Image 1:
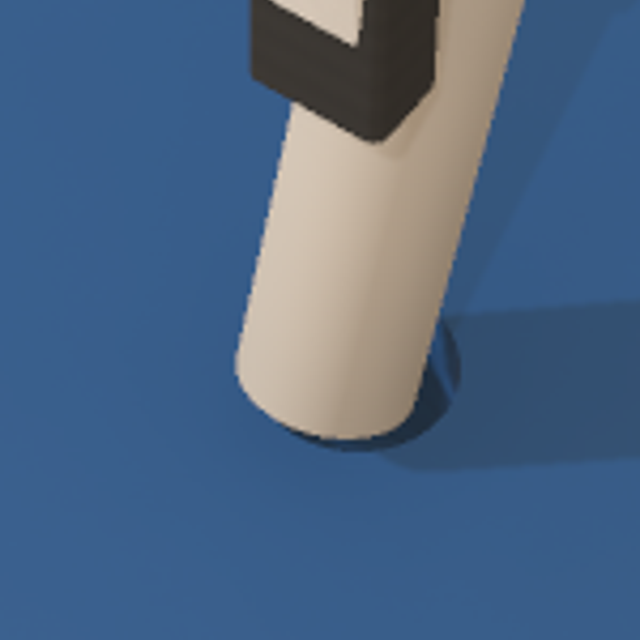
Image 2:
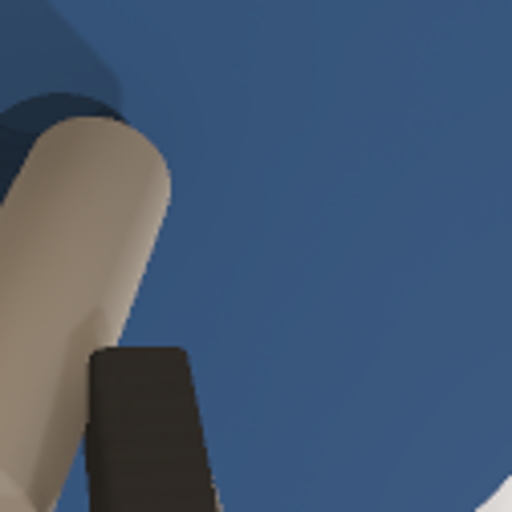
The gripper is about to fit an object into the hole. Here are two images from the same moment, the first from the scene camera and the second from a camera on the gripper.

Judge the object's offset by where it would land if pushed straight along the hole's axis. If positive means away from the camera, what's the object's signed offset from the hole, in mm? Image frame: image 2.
+1 mm
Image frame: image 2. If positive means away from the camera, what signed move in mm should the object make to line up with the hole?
-1 mm
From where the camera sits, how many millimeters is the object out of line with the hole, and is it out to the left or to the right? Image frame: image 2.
4 mm, to the right
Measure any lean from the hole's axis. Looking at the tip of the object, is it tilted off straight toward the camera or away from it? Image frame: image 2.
Away
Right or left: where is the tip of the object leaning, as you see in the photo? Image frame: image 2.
right
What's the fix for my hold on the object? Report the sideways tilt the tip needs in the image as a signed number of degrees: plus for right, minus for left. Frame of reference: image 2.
-18°
